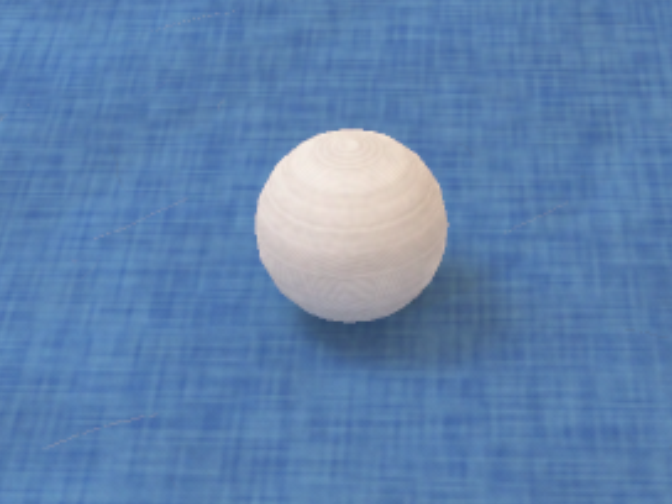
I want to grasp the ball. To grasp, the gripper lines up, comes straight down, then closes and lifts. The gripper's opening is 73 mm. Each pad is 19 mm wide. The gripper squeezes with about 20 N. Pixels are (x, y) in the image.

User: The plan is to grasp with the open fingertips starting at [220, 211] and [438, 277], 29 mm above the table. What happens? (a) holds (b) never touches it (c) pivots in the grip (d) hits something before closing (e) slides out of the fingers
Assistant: a
